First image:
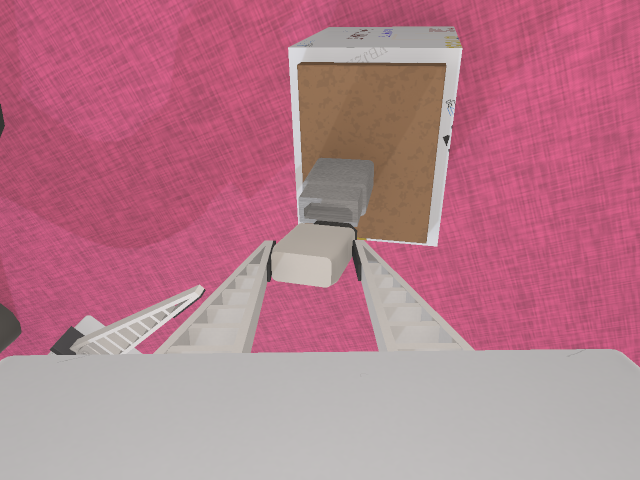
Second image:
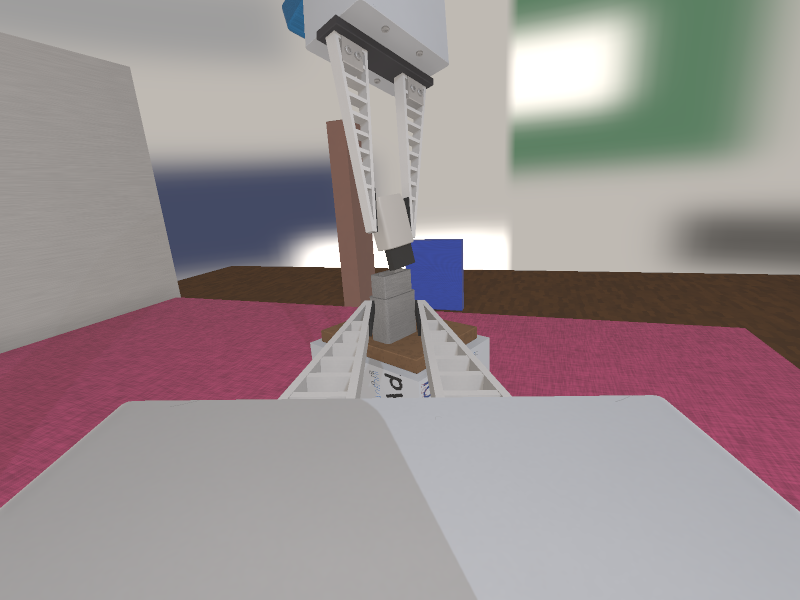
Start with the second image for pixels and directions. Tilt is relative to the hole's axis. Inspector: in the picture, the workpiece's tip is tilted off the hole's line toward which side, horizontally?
Right
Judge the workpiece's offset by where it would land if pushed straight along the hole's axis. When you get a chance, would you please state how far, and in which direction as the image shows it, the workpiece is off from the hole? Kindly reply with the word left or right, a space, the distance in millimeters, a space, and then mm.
right 8 mm
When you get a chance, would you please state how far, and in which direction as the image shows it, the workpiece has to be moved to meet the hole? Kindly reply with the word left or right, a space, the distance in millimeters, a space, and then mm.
left 8 mm
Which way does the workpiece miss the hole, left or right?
right
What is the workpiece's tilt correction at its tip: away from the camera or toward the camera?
The tip needs 5° away from the camera.
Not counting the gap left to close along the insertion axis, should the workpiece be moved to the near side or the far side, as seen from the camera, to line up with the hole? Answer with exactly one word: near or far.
far
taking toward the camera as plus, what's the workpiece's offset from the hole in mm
+2 mm
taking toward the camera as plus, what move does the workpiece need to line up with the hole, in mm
-2 mm
